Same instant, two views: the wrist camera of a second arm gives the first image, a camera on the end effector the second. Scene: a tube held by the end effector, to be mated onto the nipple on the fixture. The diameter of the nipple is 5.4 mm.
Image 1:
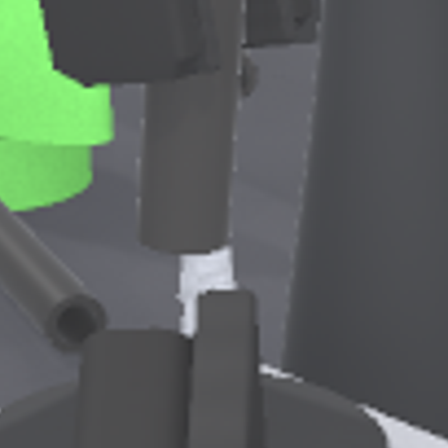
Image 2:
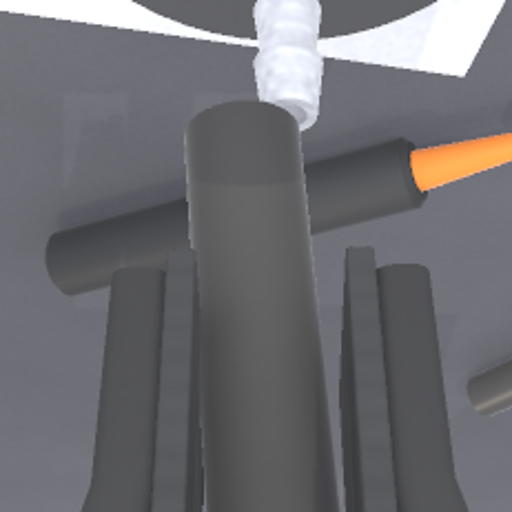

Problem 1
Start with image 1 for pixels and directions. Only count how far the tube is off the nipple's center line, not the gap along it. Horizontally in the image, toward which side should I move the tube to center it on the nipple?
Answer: The right.
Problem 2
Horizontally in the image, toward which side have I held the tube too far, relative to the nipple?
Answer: The left.
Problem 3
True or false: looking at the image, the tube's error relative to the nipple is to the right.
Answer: False
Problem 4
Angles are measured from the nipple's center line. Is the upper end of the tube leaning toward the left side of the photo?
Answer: No
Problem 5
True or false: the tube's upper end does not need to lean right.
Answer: true
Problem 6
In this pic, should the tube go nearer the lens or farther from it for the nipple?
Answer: Farther
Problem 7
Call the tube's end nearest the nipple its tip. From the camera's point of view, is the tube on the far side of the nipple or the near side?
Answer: The near side
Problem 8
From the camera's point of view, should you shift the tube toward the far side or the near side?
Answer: The far side
